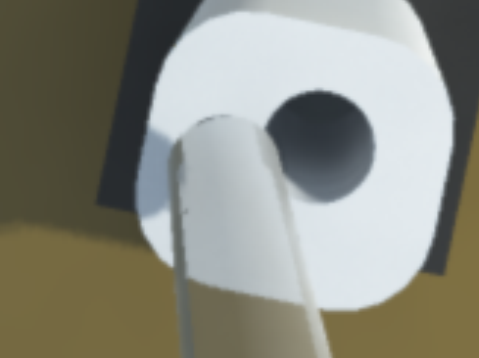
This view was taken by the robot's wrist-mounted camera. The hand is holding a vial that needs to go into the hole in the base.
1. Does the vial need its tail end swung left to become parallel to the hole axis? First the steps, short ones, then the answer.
Tip at (222, 165)
30 mm back along its center line: (241, 276)
If it were straight, that would be at (201, 234)
The difference has a component of 39.0 px right
At about 9.69 px/mm, that's 39.0 / 9.69 = 4.0 mm
Its tail end leans asin(4.0 / 30) = 8° that way, so its tip points left
Final answer: yes
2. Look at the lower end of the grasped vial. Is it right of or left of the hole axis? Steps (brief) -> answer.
Tip at (222, 165), hole at (318, 147)
Gap along the axis ≈ 9.4 mm
Pushed straight in, it lands at (228, 148)
Its miss has a component of 90.4 px left
Scale that way ≈ 7.78 px/mm
Offset = 90.4 / 7.78 = 11.6 mm
Final answer: left
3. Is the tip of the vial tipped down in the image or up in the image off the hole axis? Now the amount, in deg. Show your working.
Tip at (222, 165)
30 mm back along its center line: (241, 276)
If it were straight, that would be at (201, 234)
The difference has a component of 43.8 px down in the image
At about 9.68 px/mm, that's 43.8 / 9.68 = 4.5 mm
Its tail end leans asin(4.5 / 30) = 9° that way, so its tip points up in the image
Final answer: 9° up
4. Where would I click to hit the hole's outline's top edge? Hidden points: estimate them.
(318, 90)
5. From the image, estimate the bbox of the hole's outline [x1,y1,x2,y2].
[261, 90, 375, 204]
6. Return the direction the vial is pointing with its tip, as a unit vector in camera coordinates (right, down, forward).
[-0.14, -0.15, 0.98]
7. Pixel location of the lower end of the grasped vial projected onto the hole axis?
(317, 164)
